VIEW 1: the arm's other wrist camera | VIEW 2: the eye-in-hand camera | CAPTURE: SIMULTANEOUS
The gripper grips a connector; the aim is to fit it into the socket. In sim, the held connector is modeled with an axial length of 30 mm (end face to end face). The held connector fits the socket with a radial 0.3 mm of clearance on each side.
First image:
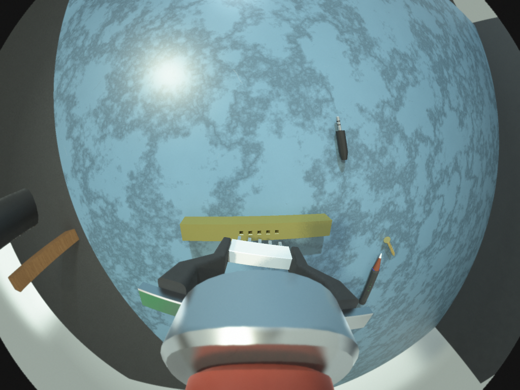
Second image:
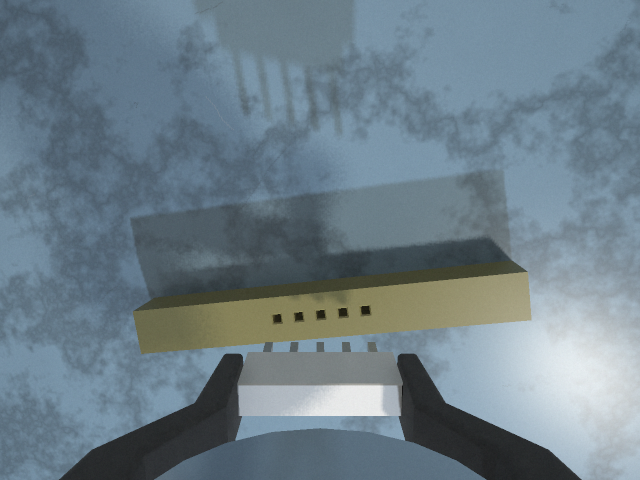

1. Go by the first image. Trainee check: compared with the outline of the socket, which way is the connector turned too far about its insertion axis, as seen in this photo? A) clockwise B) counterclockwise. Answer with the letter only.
A

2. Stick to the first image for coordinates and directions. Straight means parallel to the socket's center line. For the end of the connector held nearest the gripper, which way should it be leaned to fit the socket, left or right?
right

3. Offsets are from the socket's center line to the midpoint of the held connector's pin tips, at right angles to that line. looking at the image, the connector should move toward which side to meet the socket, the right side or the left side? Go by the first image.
the right side

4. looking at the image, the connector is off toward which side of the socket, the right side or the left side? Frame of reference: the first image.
the left side

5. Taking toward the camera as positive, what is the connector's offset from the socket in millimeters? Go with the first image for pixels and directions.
4 mm

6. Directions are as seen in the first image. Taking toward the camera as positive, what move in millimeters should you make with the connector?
-4 mm

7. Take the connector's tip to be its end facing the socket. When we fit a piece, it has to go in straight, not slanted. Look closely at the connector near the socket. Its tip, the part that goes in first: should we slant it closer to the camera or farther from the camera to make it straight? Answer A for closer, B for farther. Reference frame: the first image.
A
